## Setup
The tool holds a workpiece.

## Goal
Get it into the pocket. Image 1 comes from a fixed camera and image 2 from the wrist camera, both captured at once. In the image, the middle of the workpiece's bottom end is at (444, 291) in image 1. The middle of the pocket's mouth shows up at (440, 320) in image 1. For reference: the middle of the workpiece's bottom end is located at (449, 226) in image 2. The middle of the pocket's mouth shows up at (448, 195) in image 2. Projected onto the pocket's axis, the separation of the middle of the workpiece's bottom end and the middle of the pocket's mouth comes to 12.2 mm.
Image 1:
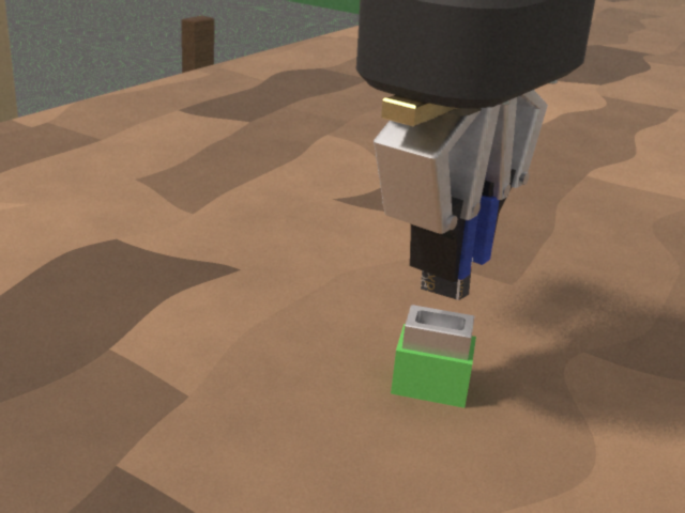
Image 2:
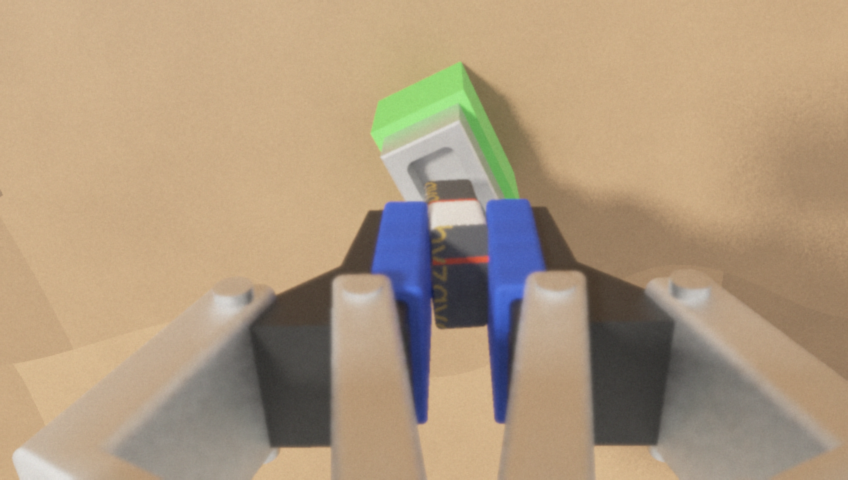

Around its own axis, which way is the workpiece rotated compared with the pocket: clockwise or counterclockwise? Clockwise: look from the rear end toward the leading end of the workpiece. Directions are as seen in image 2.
Clockwise
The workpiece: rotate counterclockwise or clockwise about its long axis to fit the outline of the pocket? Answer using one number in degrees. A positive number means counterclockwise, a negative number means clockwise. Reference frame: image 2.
24
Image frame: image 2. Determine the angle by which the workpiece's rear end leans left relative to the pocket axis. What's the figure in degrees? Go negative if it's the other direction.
-4
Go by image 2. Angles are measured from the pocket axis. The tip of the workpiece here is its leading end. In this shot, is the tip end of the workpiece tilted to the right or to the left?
It's tilted to the left.
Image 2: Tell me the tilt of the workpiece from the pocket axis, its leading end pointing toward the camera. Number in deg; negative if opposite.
-6
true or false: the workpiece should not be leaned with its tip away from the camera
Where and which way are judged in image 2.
true
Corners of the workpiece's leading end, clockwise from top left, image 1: (419, 288), (430, 282), (470, 294), (459, 300)
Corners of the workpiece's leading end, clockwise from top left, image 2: (423, 180), (471, 178), (473, 268), (427, 271)
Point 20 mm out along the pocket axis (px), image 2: (449, 248)
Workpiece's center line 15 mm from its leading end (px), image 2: (457, 262)
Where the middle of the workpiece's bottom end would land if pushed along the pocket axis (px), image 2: (448, 195)
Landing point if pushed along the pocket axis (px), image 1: (440, 320)
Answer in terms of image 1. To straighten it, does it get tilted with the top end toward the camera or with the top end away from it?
Top toward
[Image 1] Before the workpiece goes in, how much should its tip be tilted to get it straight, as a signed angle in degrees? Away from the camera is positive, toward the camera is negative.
+7°
